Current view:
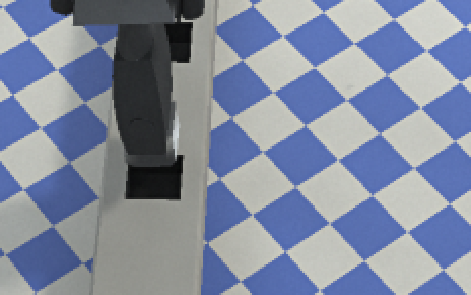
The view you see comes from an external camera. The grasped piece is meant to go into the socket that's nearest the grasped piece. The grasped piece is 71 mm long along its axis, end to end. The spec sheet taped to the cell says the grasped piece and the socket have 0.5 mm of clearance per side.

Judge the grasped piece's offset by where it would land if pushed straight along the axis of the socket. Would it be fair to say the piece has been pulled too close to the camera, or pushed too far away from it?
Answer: pushed
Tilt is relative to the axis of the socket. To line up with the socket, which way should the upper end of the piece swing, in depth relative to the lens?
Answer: Toward the lens
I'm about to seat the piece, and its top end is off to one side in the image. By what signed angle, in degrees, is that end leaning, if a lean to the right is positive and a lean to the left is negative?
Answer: -2.5°
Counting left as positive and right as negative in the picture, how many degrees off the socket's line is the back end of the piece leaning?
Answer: 2.5°
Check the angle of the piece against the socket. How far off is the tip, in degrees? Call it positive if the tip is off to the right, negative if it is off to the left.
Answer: +2.5°
